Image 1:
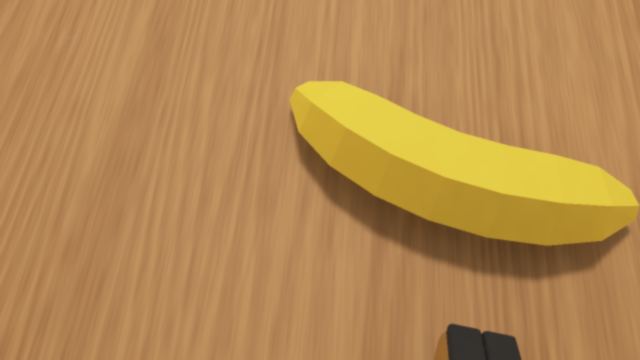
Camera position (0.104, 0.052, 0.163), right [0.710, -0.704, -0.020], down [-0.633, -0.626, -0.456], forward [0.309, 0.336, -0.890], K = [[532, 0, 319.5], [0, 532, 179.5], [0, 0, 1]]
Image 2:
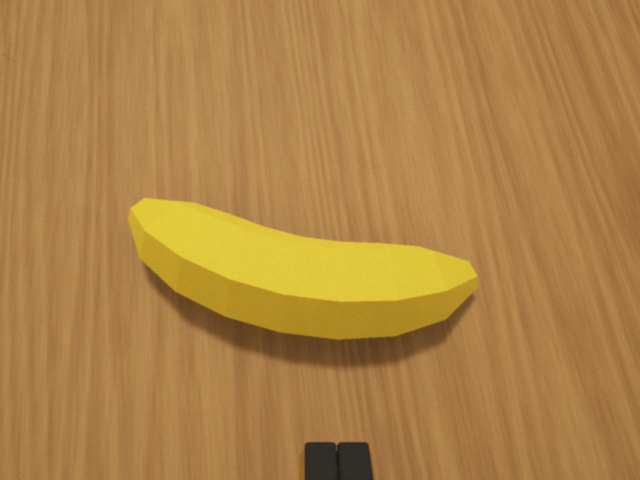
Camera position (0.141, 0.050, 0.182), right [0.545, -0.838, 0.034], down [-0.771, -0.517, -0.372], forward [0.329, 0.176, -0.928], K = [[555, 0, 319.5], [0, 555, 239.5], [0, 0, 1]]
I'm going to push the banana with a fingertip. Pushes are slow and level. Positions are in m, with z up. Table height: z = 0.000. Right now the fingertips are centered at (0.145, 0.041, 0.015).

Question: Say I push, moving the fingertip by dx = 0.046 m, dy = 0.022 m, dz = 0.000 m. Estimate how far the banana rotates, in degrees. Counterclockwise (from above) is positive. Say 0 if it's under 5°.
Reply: 15

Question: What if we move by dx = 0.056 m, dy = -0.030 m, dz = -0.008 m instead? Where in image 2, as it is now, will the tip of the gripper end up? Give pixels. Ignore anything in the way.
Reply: (509, 362)
